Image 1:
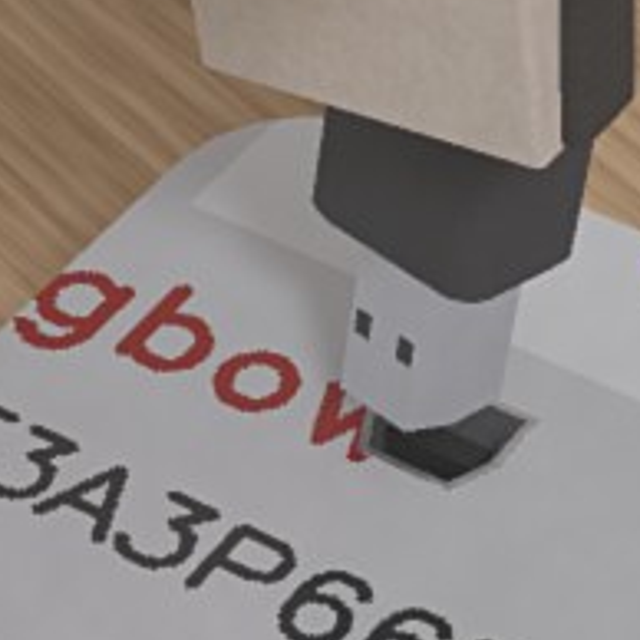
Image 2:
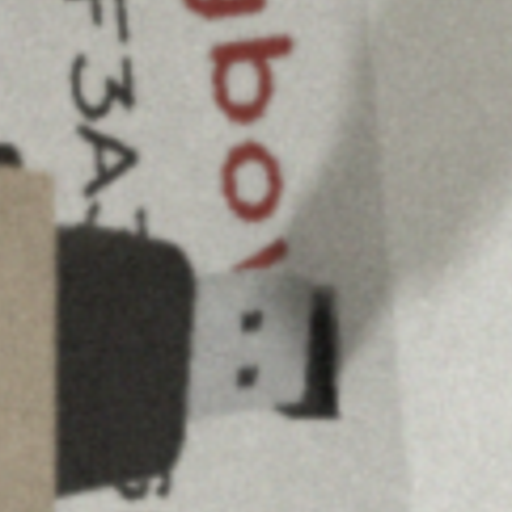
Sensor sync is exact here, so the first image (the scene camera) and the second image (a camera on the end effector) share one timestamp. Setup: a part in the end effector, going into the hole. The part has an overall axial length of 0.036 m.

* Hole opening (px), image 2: (295, 358)
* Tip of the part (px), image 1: (412, 391)
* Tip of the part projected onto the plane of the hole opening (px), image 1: (410, 417)
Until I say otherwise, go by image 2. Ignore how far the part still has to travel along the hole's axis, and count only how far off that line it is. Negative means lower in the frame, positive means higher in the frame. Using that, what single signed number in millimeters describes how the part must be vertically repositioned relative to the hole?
-2.1 mm
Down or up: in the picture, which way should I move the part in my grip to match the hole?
down
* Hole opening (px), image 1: (438, 430)
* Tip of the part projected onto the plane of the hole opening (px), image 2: (292, 326)
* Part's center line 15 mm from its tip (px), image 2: (90, 354)
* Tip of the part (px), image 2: (265, 329)
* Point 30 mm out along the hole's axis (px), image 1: (473, 46)
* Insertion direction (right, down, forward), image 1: [0.01, 0.71, 0.70]
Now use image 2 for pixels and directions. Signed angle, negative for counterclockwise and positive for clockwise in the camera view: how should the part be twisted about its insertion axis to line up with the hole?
-13°
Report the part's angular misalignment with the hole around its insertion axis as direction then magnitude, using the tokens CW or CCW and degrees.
CW 13
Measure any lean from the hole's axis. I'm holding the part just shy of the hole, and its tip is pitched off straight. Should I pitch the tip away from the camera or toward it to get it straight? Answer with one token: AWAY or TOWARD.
TOWARD
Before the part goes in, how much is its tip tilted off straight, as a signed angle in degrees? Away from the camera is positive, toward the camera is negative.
+8°
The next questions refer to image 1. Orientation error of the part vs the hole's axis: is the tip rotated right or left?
Left
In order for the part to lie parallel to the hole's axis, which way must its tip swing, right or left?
Right
